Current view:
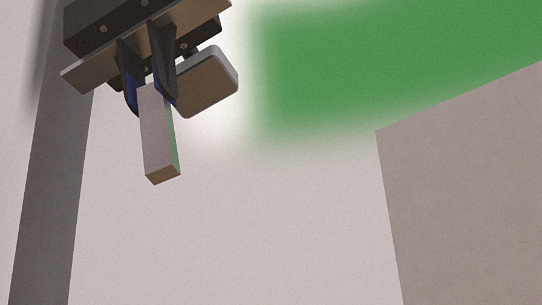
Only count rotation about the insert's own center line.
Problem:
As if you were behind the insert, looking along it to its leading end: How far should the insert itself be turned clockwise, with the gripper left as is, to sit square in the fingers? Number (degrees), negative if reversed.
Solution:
9
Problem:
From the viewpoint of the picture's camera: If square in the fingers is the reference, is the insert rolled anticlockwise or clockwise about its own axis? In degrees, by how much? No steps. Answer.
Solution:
Clockwise, 9 deg
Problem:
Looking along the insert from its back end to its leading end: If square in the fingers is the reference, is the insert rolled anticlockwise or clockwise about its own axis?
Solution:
Anticlockwise
